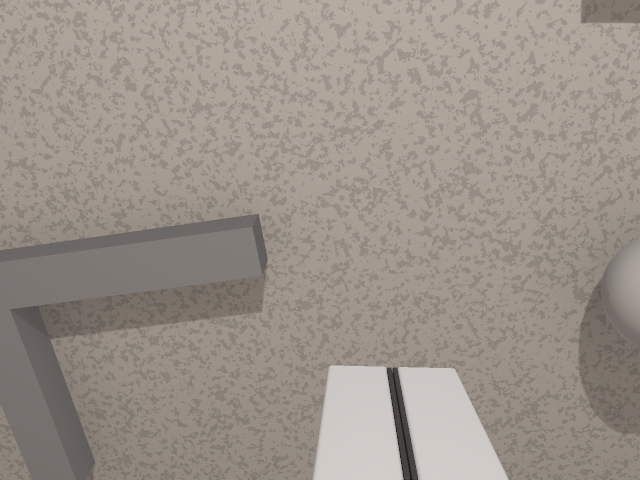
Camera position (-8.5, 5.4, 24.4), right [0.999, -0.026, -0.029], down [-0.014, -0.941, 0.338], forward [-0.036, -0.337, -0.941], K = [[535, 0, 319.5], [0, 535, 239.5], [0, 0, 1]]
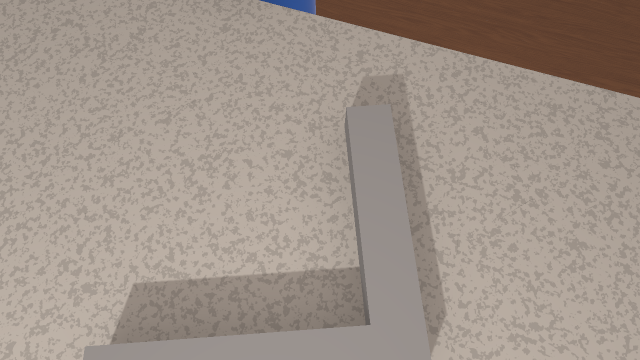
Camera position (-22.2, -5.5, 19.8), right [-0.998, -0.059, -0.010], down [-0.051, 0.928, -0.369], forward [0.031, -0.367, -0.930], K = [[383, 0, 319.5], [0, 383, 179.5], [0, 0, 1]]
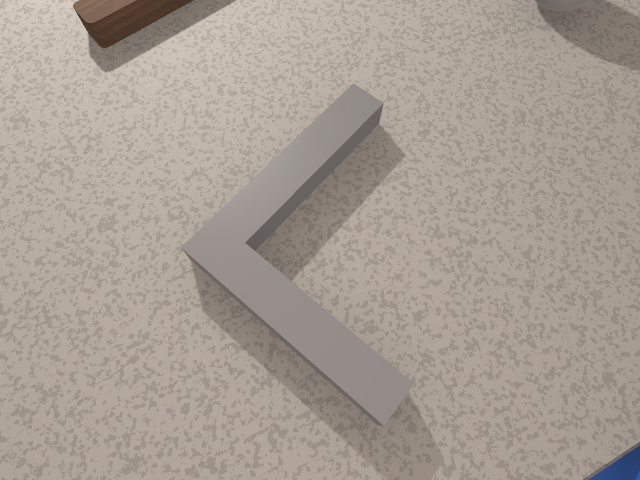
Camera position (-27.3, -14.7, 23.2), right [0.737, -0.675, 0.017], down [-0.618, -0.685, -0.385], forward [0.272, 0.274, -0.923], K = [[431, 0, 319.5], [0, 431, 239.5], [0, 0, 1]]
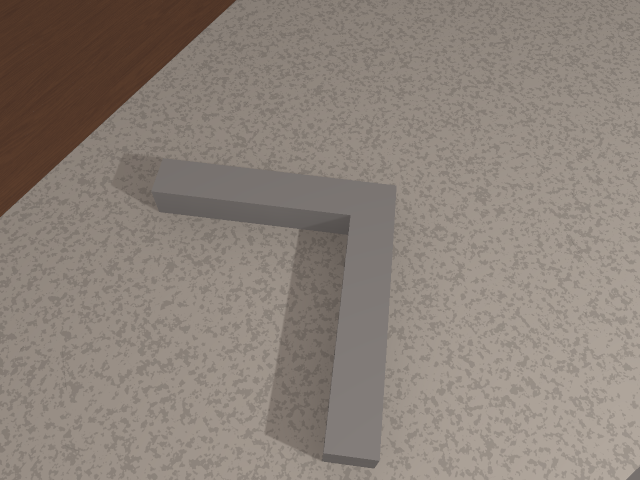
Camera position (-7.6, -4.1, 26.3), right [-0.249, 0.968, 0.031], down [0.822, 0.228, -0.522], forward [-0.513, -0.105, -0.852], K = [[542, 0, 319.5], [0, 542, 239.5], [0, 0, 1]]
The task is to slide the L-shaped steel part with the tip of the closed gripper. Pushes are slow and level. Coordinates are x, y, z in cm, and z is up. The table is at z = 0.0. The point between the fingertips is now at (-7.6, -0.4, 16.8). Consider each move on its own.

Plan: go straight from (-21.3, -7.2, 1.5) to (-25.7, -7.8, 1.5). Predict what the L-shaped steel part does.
It slides along with almost no turn.

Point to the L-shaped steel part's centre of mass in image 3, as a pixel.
(298, 238)

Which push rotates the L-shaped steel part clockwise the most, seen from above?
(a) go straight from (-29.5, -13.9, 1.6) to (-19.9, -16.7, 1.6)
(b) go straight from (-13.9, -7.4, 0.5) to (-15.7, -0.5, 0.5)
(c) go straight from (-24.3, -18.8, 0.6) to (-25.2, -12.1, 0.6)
(c)
